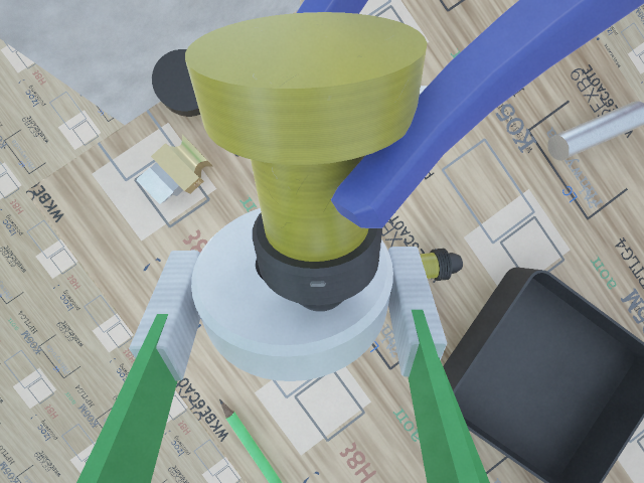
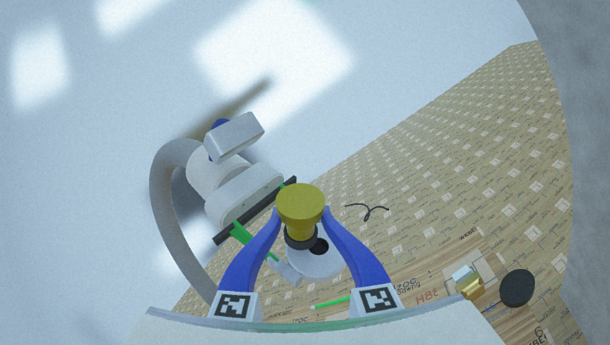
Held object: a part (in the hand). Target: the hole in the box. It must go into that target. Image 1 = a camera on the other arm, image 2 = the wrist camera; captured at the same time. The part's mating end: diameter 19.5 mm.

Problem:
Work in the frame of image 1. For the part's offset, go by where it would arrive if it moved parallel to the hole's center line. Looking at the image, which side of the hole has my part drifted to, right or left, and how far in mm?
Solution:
Right, 8.8 mm
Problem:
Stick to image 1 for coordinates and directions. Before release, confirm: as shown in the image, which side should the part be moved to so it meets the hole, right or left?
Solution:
Left
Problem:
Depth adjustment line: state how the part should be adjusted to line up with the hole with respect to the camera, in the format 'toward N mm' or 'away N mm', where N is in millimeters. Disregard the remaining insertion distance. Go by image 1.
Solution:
away 14.1 mm
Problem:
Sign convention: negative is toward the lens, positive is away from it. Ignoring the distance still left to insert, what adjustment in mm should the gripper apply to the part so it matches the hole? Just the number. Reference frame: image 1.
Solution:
14.1
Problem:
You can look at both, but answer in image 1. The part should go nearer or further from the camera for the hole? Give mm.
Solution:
Further, 14.1 mm.
